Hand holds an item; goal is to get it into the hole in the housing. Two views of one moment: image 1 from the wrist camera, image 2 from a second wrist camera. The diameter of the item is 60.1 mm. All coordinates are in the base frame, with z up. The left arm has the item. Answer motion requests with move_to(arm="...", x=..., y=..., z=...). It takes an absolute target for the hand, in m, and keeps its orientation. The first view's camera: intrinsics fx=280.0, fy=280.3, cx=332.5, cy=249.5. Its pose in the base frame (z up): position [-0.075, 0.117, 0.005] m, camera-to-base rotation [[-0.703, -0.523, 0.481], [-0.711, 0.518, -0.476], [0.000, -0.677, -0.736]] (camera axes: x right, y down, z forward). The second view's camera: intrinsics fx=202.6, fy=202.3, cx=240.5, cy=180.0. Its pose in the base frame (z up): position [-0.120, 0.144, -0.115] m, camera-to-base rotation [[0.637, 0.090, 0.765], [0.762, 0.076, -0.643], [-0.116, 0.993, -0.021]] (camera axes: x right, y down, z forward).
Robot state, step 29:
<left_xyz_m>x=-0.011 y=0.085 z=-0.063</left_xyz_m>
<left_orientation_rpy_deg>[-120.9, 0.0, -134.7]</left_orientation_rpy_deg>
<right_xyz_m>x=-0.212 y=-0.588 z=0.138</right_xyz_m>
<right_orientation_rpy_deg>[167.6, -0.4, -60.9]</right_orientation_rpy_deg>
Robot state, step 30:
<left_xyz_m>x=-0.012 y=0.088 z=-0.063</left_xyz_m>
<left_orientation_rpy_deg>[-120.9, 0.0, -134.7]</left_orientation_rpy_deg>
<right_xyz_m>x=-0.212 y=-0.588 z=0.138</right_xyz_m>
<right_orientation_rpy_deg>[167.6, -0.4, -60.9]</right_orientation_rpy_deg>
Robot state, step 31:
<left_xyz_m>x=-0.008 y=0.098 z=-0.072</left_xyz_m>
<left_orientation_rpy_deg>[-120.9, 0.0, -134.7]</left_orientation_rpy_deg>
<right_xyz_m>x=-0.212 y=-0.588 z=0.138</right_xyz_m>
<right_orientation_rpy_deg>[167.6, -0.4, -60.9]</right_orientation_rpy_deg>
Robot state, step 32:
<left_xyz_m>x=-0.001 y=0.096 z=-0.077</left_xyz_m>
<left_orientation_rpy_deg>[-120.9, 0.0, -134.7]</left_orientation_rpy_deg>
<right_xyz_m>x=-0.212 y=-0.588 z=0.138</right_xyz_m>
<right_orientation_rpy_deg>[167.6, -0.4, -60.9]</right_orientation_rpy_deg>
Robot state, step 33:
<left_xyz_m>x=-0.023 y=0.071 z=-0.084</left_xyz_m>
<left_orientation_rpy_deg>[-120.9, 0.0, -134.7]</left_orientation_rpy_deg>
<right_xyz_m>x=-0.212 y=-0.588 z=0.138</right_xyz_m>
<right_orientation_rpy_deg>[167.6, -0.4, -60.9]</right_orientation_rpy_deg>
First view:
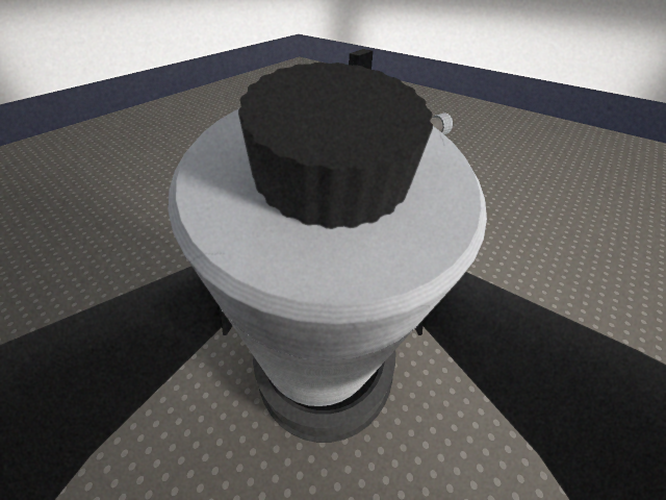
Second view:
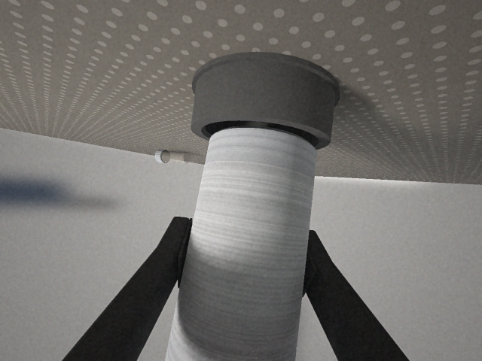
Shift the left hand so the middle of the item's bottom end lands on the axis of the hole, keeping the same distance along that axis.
move_to(arm="left", x=-0.025, y=0.069, z=-0.084)

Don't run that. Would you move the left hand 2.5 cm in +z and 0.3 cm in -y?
move_to(arm="left", x=-0.023, y=0.068, z=-0.059)

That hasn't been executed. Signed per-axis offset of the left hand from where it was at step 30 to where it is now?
x=-0.011 y=-0.017 z=-0.021
